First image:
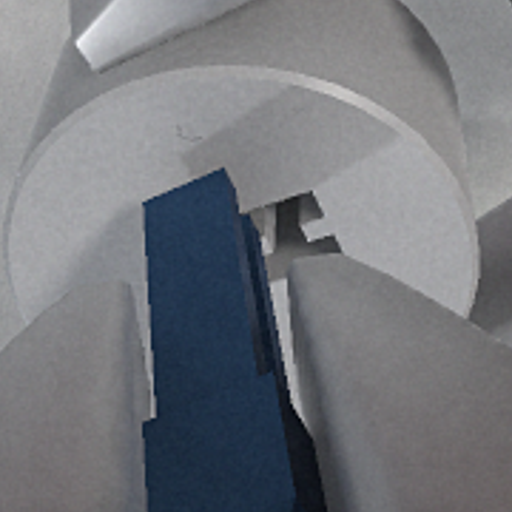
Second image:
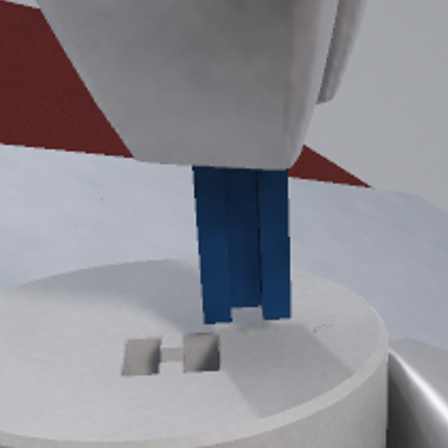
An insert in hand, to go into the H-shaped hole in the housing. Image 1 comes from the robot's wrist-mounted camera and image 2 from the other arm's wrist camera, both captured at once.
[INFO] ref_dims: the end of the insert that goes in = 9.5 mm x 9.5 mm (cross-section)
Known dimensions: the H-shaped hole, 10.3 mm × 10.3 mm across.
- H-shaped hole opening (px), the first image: (286, 240)
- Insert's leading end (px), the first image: (201, 216)
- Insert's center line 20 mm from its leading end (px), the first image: (216, 332)
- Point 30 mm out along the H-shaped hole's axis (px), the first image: (275, 437)
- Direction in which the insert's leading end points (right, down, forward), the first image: [-0.11, -0.55, 0.83]
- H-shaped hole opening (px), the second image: (171, 353)
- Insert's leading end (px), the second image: (245, 300)
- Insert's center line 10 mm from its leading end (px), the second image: (241, 220)
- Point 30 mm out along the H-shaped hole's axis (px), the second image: (148, 73)
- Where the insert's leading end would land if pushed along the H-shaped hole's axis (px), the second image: (246, 327)
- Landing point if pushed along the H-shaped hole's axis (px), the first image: (204, 199)

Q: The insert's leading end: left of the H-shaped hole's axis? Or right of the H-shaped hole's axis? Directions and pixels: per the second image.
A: Right

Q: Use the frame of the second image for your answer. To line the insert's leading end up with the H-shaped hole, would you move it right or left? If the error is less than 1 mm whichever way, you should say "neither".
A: Left

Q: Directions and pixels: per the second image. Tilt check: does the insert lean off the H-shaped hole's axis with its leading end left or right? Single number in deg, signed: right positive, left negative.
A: 0

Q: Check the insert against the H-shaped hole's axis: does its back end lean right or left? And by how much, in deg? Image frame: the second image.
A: 0°

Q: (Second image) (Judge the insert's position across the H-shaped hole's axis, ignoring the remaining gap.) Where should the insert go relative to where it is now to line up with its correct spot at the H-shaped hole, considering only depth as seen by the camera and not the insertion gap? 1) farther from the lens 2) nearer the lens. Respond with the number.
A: 2

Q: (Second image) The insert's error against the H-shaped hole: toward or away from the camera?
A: Away

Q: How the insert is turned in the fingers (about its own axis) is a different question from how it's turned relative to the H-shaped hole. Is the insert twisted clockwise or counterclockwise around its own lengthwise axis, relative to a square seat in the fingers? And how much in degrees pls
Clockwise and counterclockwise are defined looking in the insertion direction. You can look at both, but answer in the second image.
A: 19° counterclockwise

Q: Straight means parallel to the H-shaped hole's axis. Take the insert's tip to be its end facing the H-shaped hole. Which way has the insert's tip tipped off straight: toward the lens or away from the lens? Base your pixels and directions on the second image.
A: Away from the lens, by 10°.

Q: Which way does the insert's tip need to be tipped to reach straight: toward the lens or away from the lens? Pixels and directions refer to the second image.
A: Toward the lens, by 10°.

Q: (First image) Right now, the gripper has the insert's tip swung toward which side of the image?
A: Left

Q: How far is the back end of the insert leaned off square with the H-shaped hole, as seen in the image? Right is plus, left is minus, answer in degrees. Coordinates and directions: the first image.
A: 9°
